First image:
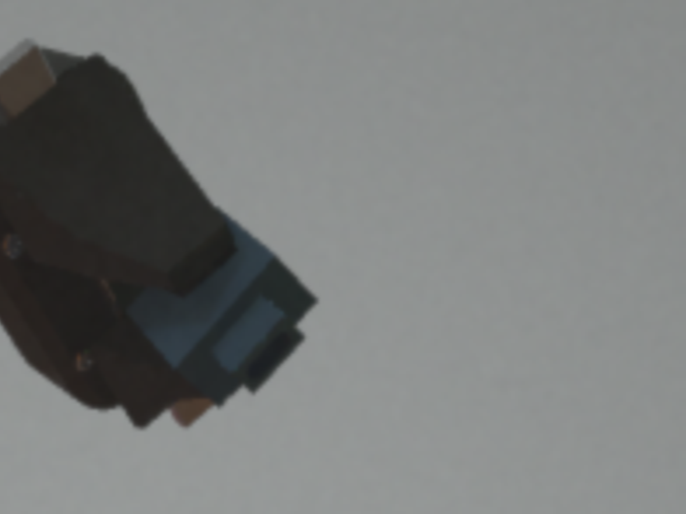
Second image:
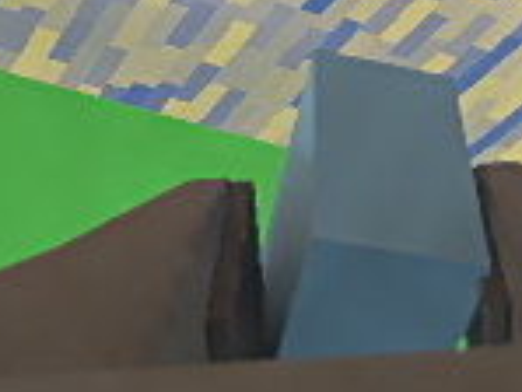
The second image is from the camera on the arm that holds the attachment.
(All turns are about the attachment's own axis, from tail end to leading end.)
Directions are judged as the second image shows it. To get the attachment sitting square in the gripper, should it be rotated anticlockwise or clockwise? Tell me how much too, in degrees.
Anticlockwise, 16.6 degrees
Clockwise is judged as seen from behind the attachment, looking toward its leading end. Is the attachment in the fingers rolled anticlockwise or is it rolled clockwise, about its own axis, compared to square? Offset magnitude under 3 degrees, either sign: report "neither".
Clockwise
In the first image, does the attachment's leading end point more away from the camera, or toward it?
Toward
